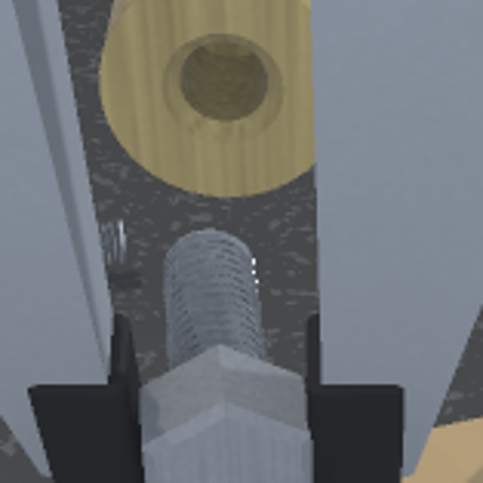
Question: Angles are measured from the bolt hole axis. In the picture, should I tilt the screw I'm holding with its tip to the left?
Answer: No
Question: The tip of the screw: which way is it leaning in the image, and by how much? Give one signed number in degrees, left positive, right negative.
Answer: 6.4°
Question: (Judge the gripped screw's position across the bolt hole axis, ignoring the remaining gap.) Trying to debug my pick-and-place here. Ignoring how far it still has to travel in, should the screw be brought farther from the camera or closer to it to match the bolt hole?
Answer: Closer
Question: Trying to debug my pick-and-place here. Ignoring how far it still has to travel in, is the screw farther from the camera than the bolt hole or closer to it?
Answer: Farther
